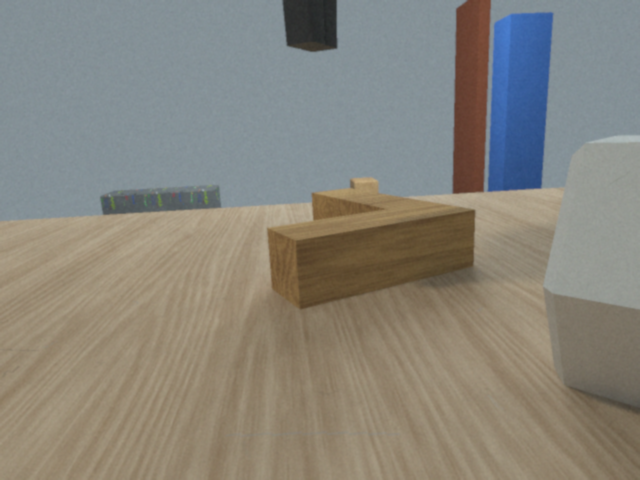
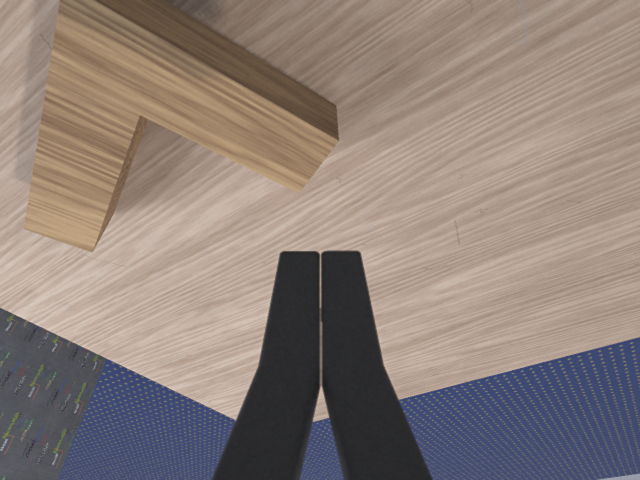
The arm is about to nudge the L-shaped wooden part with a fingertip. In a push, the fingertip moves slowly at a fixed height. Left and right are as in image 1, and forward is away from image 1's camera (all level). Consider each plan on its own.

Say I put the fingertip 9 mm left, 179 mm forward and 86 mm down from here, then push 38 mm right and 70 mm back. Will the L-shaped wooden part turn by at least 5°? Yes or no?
Yes

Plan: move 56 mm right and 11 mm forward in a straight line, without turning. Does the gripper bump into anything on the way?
No.

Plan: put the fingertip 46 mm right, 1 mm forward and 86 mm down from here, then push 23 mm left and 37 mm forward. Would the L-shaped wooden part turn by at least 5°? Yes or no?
Yes

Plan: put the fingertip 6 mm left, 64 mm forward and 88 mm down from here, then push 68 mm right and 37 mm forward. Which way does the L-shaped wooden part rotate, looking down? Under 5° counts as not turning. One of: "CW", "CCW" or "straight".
CW

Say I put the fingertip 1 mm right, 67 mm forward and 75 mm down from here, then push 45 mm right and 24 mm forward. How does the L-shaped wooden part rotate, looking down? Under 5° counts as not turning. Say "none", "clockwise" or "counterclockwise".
clockwise

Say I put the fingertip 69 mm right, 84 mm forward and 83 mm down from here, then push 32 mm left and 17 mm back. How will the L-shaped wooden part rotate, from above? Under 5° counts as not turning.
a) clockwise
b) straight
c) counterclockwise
b

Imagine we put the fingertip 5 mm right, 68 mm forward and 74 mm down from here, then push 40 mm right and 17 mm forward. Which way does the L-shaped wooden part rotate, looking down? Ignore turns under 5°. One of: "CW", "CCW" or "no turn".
CW

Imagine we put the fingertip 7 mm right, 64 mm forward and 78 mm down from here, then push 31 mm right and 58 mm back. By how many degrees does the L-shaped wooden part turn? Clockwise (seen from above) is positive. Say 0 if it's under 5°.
-31

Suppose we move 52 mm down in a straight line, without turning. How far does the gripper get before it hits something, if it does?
All the way

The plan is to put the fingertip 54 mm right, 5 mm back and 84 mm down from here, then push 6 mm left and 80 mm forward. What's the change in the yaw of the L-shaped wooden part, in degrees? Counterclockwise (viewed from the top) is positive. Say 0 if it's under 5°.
33

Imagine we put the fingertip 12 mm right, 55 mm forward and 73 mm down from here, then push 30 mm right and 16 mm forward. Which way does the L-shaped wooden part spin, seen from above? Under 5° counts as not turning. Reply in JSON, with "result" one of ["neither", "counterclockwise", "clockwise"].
{"result": "neither"}
